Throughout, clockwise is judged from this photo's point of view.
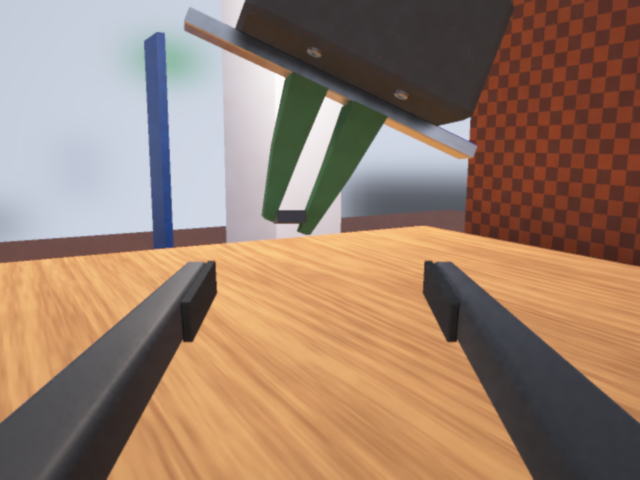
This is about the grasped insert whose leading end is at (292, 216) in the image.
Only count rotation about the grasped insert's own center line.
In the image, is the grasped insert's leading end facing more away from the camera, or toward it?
toward

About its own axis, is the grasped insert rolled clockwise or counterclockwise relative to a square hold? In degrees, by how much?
counterclockwise, 22°
